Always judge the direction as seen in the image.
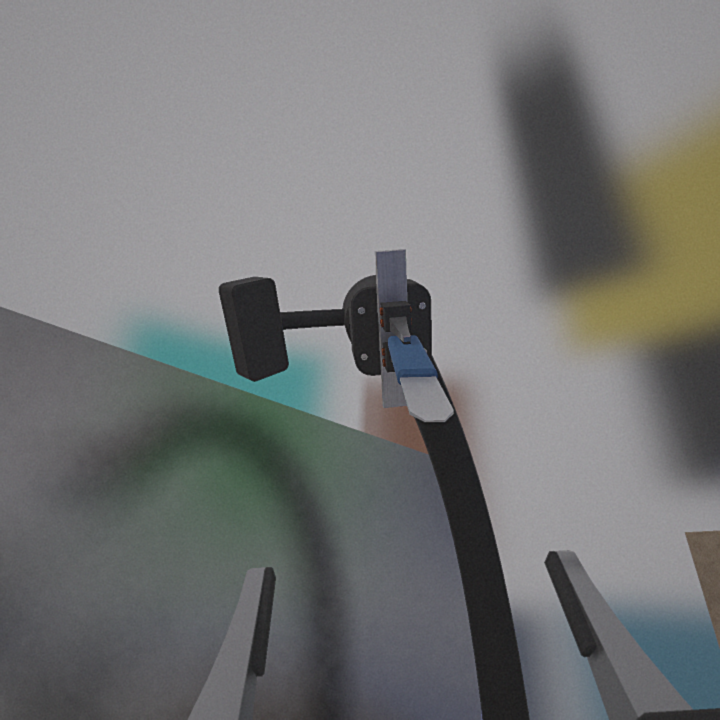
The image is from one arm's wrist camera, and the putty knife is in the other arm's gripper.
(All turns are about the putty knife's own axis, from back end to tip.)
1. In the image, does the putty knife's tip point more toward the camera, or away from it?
toward
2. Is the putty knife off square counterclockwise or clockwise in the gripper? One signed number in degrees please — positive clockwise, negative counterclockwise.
+3
